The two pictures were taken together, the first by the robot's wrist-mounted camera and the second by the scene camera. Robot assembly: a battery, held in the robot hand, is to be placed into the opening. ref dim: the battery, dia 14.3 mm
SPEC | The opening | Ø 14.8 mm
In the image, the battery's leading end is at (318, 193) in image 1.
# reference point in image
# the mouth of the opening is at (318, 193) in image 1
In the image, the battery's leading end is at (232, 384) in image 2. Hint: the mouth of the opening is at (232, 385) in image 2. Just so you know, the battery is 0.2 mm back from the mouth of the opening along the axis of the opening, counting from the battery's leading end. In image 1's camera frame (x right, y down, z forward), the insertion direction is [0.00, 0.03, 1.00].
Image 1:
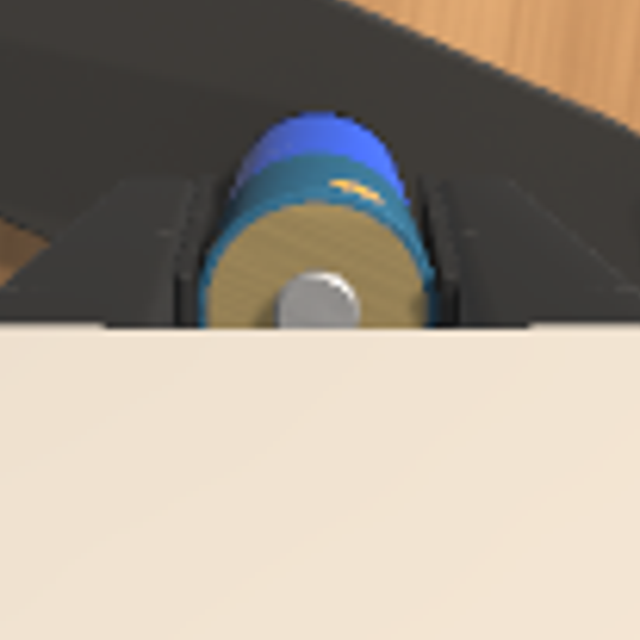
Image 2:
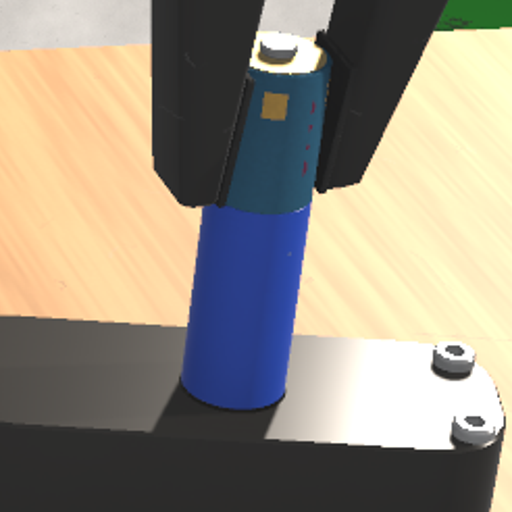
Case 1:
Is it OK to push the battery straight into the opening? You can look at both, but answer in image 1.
Yes. It's lined up and straight, so guide it straight in.
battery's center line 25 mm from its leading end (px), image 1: (317, 240)
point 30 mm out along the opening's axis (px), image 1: (318, 252)
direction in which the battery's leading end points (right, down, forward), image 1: [0.00, 0.03, 1.00]
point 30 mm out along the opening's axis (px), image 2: (259, 190)
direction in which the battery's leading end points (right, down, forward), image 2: [-0.14, 0.88, 0.45]
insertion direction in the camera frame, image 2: [-0.14, 0.88, 0.45]
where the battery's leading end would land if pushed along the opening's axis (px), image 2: (232, 385)
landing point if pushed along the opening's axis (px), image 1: (318, 193)
